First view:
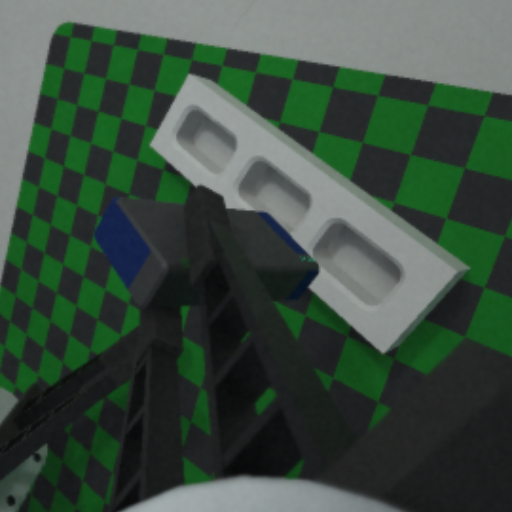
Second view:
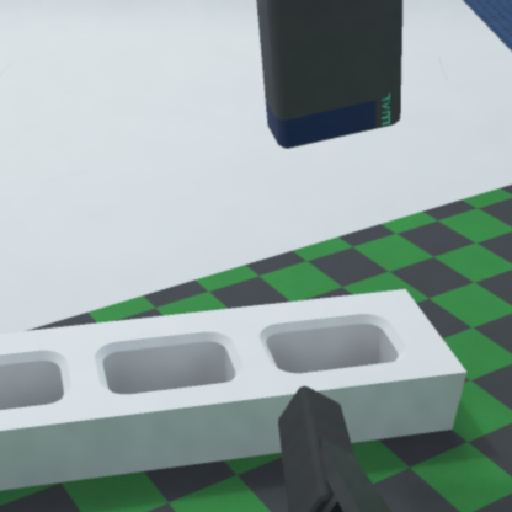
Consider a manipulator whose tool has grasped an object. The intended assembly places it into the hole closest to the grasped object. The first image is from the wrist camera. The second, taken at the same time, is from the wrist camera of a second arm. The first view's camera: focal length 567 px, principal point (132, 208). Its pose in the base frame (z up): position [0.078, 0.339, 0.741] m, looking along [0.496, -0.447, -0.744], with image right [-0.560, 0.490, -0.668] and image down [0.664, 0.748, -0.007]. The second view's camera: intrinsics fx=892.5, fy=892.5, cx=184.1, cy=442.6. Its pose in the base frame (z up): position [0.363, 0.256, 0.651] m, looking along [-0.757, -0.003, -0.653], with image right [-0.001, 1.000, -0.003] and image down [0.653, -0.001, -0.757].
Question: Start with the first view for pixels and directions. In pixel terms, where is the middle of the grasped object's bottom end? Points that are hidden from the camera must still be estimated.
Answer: (281, 254)
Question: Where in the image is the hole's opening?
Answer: (352, 263)
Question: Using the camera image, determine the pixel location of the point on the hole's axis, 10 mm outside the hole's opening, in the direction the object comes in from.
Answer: (342, 265)
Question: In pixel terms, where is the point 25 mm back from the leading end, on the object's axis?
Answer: (230, 253)
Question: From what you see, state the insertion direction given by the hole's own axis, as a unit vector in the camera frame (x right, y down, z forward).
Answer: [0.67, 0.01, 0.74]
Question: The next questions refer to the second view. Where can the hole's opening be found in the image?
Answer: (332, 342)
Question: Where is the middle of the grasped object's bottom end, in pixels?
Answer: (332, 124)
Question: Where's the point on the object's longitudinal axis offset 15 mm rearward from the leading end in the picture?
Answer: (330, 61)
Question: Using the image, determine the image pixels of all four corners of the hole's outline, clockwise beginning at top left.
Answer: (262, 329), (378, 315), (405, 356), (282, 371)
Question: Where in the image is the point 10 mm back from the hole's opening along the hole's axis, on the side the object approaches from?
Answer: (336, 311)
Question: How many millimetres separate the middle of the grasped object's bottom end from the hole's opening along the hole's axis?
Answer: 59.4 mm
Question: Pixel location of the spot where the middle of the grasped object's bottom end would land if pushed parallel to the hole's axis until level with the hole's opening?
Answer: (310, 334)
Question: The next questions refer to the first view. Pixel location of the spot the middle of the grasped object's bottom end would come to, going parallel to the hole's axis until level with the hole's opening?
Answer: (350, 246)
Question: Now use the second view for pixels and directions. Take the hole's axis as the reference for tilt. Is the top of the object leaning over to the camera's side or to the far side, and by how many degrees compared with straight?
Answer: To the camera's side, 6 degrees.
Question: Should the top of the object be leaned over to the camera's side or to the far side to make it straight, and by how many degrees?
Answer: To the far side, 6 degrees.
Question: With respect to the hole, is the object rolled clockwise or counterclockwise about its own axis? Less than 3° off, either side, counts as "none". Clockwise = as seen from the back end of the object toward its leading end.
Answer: none
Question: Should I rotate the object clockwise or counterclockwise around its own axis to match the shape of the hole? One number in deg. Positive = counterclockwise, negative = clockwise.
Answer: 2
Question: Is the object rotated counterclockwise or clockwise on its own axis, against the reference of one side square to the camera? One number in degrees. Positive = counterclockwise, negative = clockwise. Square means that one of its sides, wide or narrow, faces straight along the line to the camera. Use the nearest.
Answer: 16
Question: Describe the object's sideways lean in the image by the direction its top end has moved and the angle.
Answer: Left, 8°
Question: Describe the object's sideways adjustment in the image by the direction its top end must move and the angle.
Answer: Right, 8°
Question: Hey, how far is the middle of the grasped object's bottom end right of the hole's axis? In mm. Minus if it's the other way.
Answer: -6.3
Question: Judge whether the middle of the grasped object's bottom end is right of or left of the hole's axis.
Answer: left
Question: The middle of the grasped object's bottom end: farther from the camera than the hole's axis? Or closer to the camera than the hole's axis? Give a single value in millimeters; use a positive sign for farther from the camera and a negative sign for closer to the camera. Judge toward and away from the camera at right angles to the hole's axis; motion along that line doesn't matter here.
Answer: 2.7
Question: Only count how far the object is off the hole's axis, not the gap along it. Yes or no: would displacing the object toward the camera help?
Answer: Yes
